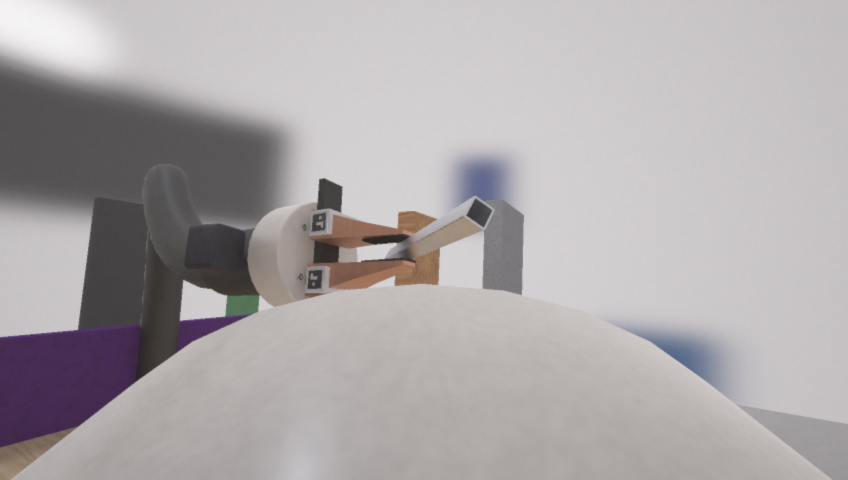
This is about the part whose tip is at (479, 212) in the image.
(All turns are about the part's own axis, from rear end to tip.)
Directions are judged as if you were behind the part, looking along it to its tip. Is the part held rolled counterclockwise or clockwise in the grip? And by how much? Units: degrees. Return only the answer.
28.8° counterclockwise
